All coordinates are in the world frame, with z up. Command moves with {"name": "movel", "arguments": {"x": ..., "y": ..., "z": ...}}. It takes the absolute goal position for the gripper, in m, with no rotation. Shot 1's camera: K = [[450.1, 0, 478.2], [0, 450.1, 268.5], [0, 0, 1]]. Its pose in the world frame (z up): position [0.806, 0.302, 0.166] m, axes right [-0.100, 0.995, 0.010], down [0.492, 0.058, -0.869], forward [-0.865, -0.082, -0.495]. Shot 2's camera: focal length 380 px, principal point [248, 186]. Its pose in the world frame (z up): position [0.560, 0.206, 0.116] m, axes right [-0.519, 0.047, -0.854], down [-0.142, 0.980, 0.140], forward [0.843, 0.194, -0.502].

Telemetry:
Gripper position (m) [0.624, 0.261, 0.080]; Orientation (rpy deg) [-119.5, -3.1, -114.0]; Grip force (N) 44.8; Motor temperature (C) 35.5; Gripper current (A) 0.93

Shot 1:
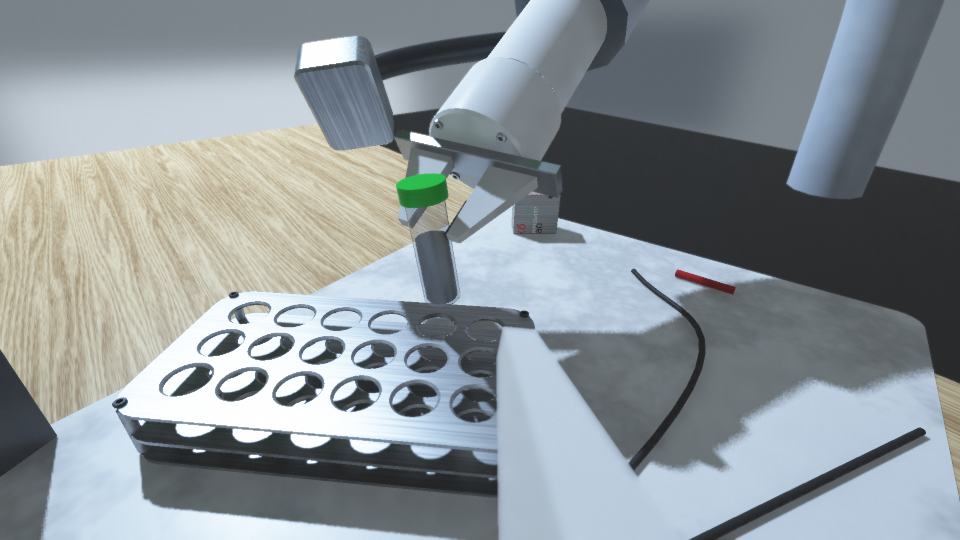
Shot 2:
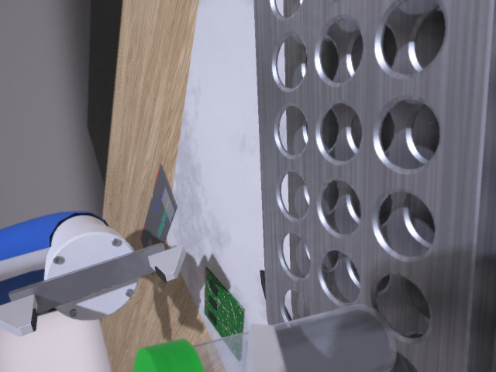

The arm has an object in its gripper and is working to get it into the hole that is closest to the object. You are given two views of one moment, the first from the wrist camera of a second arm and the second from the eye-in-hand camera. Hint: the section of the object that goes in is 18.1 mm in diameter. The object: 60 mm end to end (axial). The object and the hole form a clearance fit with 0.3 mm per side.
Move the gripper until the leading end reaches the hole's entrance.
{"name": "movel", "arguments": {"x": 0.626, "y": 0.258, "z": 0.065}}

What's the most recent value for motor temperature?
35.5 C
